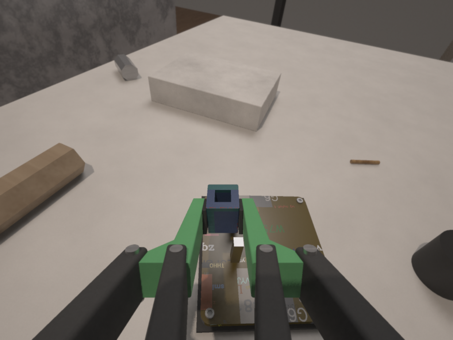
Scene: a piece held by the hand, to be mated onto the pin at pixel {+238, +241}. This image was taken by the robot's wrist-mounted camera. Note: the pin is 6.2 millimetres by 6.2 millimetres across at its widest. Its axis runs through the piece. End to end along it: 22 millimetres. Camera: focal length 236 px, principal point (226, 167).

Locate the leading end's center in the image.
(223, 220)
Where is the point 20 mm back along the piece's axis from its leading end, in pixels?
(222, 198)
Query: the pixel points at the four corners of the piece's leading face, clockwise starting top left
(209, 209), (237, 209), (238, 233), (208, 233)
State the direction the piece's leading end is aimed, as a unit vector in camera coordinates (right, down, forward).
[0.00, 0.75, 0.66]
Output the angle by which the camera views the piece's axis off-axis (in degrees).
36°
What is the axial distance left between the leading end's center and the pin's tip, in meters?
0.0191 m
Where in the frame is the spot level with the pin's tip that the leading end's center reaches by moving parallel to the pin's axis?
(220, 237)
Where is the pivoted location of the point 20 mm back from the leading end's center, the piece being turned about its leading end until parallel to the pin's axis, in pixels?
(226, 199)
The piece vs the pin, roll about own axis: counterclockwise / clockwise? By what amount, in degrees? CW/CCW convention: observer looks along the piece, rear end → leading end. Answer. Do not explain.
clockwise, 3°
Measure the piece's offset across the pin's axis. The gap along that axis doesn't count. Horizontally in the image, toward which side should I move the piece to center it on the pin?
The right.
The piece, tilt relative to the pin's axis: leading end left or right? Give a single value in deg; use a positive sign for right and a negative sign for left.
5
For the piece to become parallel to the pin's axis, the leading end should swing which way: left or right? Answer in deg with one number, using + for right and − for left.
-5
